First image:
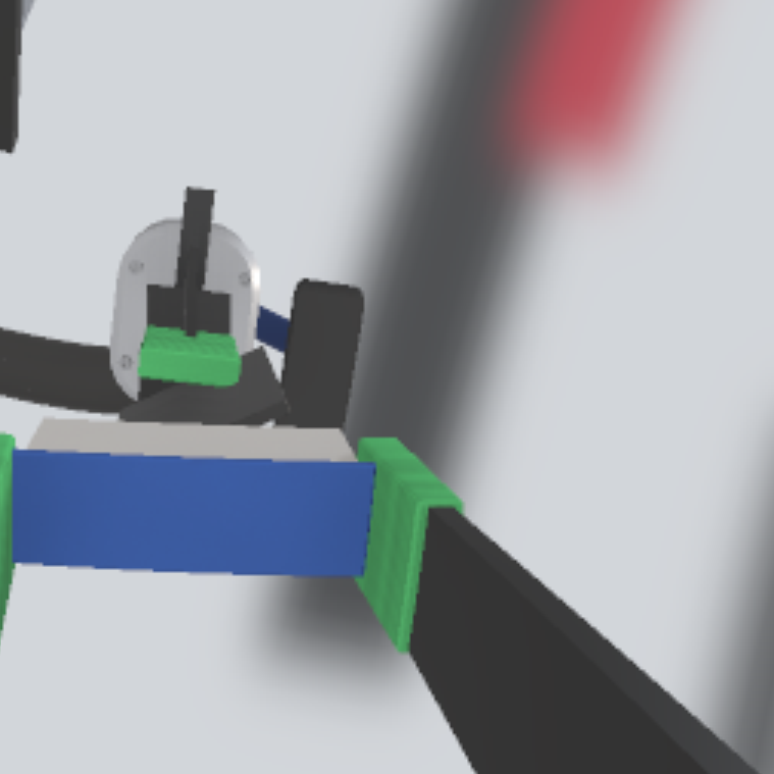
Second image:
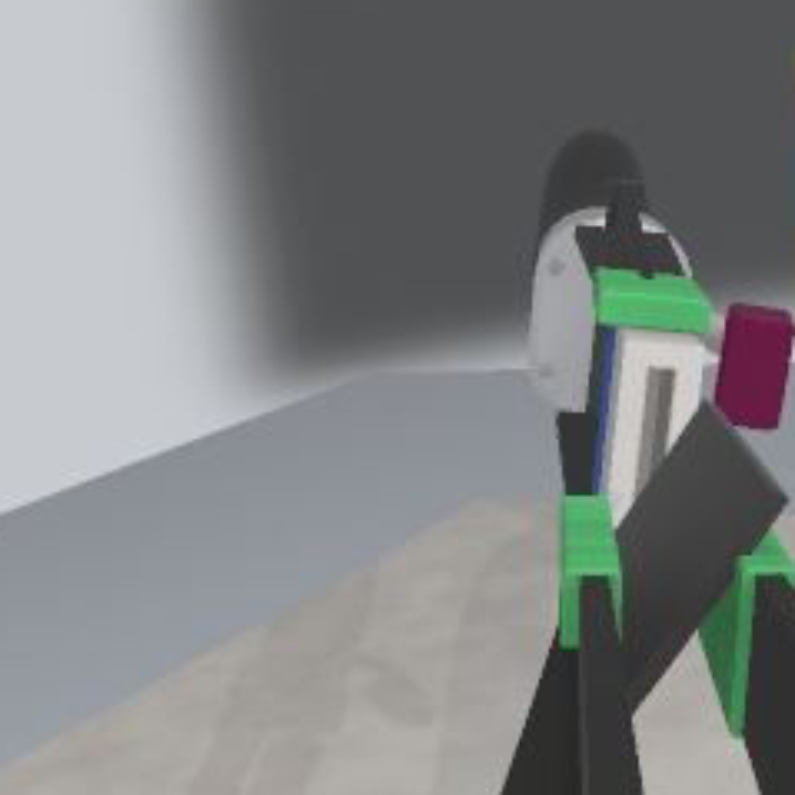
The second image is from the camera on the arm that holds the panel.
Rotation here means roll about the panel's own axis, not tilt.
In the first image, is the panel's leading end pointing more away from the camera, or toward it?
Toward
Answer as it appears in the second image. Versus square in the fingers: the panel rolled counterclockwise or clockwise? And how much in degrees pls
Clockwise, 32°
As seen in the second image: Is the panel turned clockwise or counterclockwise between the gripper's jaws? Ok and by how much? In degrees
Clockwise, 32°
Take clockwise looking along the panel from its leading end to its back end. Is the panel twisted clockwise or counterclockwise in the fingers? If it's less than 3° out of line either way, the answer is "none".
Counterclockwise
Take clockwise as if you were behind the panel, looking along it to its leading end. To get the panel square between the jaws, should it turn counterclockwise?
Yes
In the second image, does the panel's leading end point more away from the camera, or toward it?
Away
